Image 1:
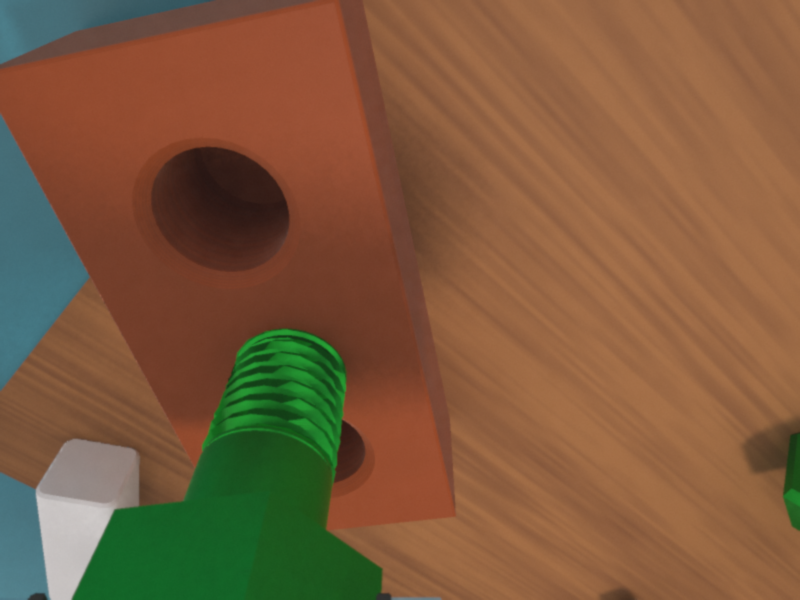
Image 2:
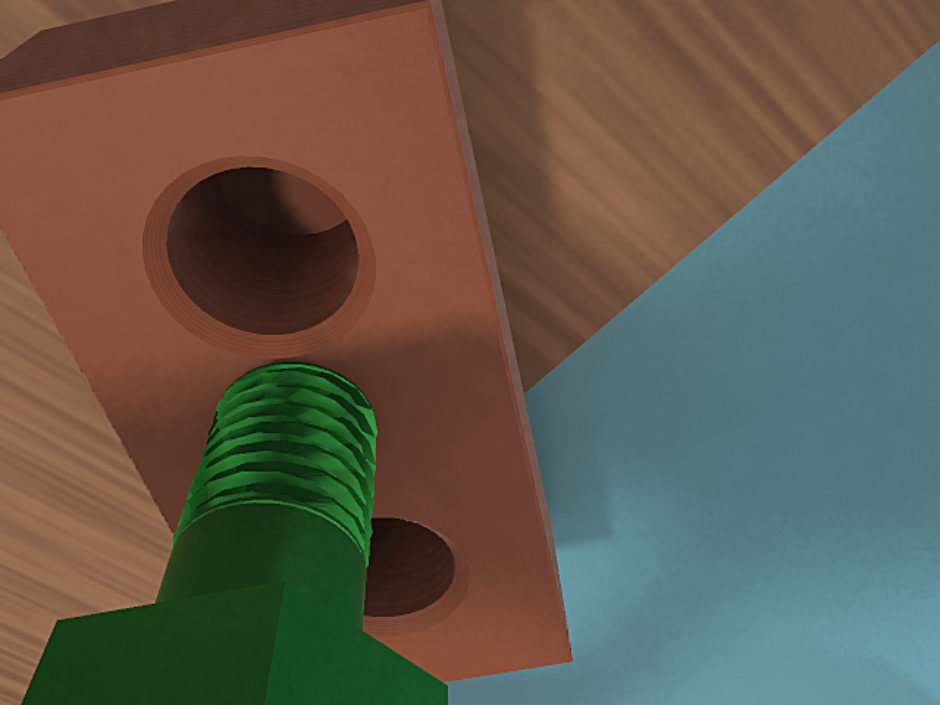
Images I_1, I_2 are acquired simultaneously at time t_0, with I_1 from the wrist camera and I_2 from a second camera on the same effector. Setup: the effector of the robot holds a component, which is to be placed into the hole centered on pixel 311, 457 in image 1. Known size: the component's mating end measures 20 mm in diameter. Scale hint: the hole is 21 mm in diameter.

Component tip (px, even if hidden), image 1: (292,370)
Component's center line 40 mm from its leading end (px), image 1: (238,583)
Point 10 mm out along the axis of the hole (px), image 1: (303,499)
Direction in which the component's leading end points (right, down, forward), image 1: [0.02, -0.55, 0.83]
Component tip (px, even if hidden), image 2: (298,422)
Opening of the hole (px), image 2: (260,264)
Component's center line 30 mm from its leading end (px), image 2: (259,623)
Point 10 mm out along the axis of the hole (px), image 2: (245,313)
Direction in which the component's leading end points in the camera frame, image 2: [-0.05, -0.56, 0.83]
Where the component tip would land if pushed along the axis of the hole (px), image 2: (298,421)
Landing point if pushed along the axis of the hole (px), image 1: (292,370)

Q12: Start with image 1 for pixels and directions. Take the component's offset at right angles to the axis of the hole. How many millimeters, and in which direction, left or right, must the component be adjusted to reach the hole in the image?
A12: 6.7 mm, right

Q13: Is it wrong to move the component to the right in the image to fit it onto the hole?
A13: No

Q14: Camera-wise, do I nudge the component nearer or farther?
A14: farther

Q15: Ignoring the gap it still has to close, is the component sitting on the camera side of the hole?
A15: Yes
